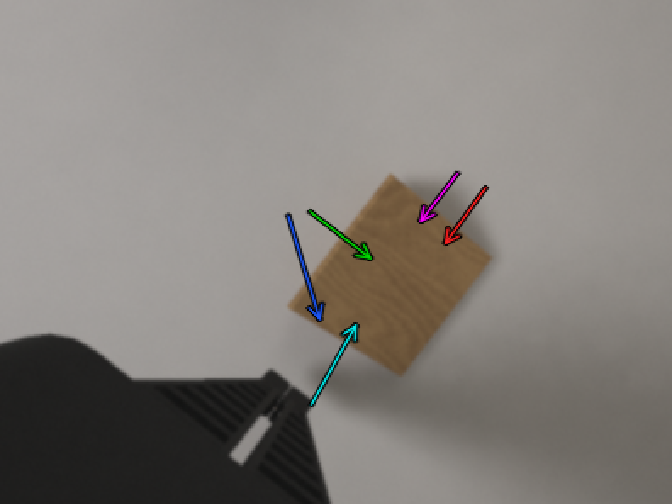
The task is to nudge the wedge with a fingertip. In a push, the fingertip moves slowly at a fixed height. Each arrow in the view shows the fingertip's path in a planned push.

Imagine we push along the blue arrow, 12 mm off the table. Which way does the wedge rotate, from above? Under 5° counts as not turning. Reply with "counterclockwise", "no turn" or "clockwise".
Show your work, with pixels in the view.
The push goes from (288, 215) to (319, 318).
In the view, it goes mostly down.
The center of mass is at (382, 268).
The push's line passes left of the center of mass.
Pushing down, left of the center of mass, turns it counterclockwise.
Answer: counterclockwise
